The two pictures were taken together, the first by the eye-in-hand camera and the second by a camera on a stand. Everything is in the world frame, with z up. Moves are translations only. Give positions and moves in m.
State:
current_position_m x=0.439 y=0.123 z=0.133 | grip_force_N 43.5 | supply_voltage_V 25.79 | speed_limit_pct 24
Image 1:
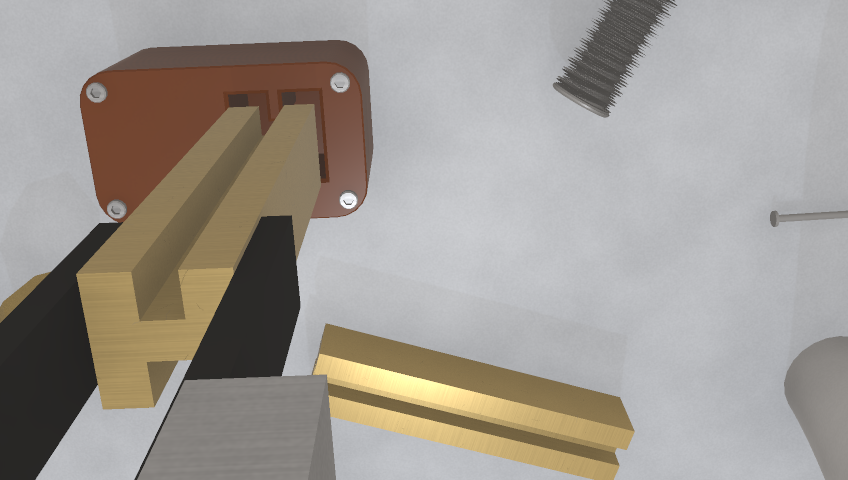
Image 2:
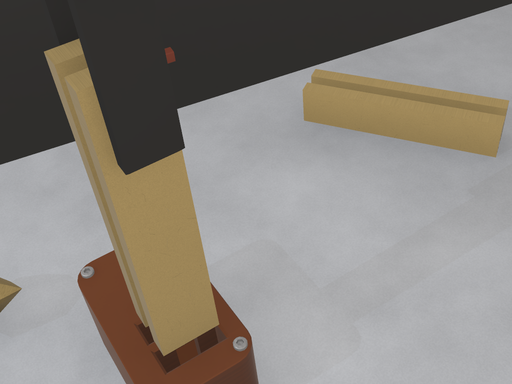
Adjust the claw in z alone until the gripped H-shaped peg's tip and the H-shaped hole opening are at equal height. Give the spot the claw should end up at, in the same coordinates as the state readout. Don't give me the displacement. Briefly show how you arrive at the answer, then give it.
Now at x=0.439 y=0.123 z=0.133
Move by x=0.000 y=0.000 z=-0.008
x: 0.439 + 0.000 = 0.439
y: 0.123 + 0.000 = 0.123
z: 0.133 - 0.008 = 0.125
Answer: x=0.439 y=0.123 z=0.125
